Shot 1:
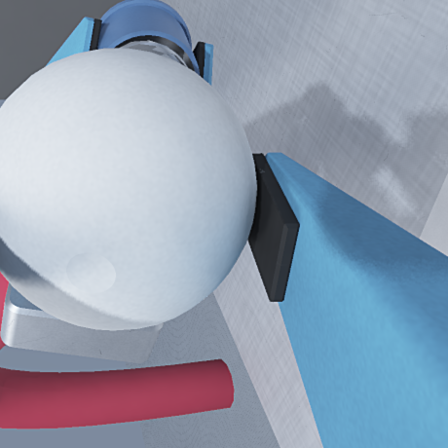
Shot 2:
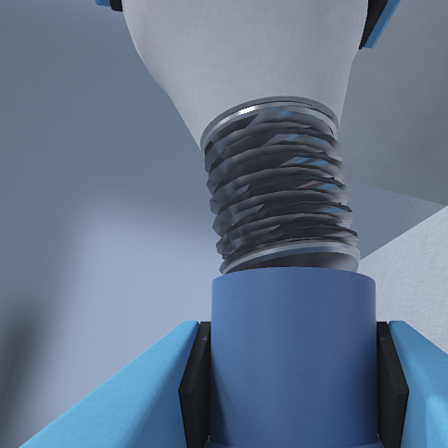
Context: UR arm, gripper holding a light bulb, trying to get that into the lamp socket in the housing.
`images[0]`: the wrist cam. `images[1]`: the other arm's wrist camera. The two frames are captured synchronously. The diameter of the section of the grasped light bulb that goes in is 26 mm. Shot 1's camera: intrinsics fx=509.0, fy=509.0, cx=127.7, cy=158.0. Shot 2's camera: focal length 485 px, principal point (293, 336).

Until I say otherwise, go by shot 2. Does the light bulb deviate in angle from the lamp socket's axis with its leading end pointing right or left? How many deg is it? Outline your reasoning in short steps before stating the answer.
Leading end at (292, 274)
50 mm back along its center line: (250, 25)
If it were straight, that would be at (292, 15)
The difference has a component of 42.1 px left
At about 5.22 px/mm, that's 42.1 / 5.22 = 8.1 mm
Its rear end leans asin(8.1 / 50) = 9° that way, so its leading end points right
Final answer: 9° right
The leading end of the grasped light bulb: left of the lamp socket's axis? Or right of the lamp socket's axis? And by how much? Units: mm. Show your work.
Leading end at (292, 274), lamp socket at (293, 285)
Gap along the axis ≈ 2.1 mm
Pushed straight in, it lands at (292, 285)
Its miss has a component of 1.2 px left
Scale that way ≈ 5.56 px/mm
Offset = 1.2 / 5.56 = 0.2 mm
Final answer: 0.2 mm left
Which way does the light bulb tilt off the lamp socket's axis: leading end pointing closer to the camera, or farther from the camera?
Closer
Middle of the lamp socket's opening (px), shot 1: (146, 83)
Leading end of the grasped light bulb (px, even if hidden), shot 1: (146, 87)
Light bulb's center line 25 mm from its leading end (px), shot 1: (135, 121)
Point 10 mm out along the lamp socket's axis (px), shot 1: (148, 98)
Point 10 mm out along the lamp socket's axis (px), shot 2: (293, 231)
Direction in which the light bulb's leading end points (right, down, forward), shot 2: [0.16, 0.98, -0.13]
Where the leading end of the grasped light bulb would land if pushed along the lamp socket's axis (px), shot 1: (145, 84)
